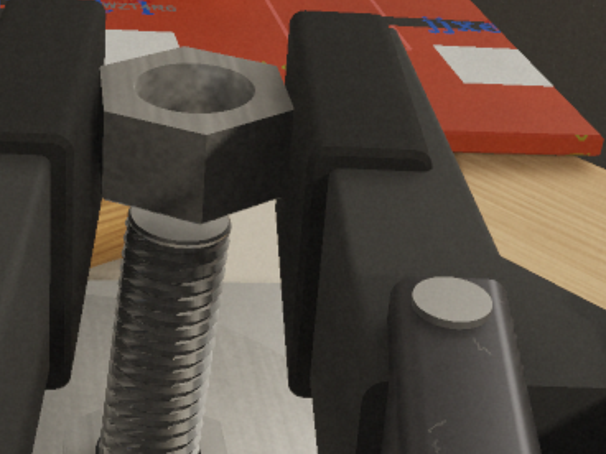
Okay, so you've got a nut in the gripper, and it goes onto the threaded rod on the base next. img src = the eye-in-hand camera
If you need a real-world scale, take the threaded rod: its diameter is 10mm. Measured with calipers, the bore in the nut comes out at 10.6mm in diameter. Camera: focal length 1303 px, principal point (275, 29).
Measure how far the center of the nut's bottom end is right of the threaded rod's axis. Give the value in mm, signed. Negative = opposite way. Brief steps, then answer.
Leading end at (190, 173), threaded rod at (179, 215)
Gap along the axis ≈ 5.5 mm
Pushed straight on, it lands at (183, 227)
Its miss has a component of 4.8 px right
Scale that way ≈ 10.94 px/mm
Offset = 4.8 / 10.94 = 0.4 mm
Answer: +0.4

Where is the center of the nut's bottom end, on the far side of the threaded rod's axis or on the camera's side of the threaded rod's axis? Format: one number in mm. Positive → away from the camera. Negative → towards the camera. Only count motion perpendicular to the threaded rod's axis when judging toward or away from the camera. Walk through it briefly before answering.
Leading end at (190, 173), threaded rod at (179, 215)
Gap along the axis ≈ 5.5 mm
Pushed straight on, it lands at (183, 227)
Its miss has a component of 11.6 px towards the camera
Scale that way ≈ 5.52 px/mm
Offset = 11.6 / 5.52 = 2.1 mm
Answer: -2.1

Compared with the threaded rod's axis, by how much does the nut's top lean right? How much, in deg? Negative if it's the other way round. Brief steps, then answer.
Leading end at (190, 173)
10 mm back along its center line: (195, 71)
If it were straight, that would be at (204, 72)
The difference has a component of 8.6 px left
At about 11.58 px/mm, that's 8.6 / 11.58 = 0.7 mm
Its top leans asin(0.7 / 10) = 4° that way, so its leading end points right
Answer: -4
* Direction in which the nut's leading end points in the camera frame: [-0.07, 0.93, 0.37]
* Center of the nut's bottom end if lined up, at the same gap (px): (186, 162)
